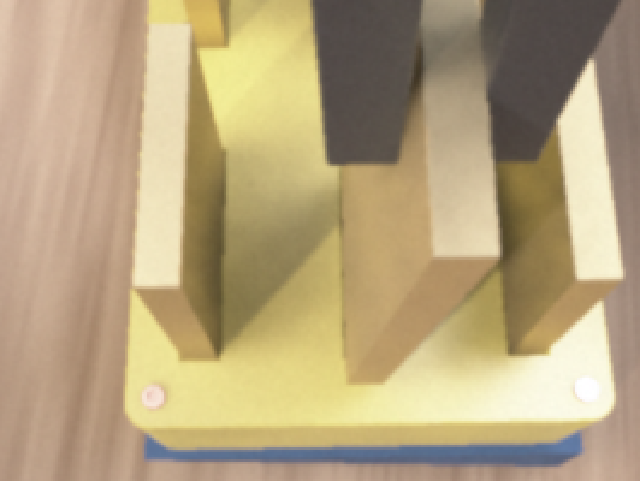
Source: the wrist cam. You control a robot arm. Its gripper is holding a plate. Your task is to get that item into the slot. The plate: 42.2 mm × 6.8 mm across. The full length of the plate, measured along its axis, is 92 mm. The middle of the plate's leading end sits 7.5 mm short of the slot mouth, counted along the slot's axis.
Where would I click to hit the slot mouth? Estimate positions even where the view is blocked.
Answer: x=361, y=247

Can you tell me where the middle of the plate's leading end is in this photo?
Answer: x=361, y=269

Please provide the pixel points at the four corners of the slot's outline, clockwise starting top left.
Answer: x=340, y=148, x=375, y=147, x=383, y=356, x=345, y=356

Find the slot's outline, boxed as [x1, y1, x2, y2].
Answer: [340, 147, 383, 356]

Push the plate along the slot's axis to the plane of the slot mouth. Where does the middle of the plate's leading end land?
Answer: x=360, y=279

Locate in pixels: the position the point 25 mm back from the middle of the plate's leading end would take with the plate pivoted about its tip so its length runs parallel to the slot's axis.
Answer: x=366, y=230

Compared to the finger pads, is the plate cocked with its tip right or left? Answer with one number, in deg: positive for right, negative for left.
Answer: -4.3

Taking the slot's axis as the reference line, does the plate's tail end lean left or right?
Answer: Right

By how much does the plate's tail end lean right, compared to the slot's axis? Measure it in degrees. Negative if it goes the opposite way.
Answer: 4.4

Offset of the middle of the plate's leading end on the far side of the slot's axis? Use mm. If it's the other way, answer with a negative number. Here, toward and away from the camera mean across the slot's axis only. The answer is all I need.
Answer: -6

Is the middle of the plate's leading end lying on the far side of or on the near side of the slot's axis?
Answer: Near side

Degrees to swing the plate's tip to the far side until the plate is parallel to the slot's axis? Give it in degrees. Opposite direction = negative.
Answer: -0.6

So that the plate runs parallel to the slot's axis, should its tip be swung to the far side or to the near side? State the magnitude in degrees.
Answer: 0.6° to the near side
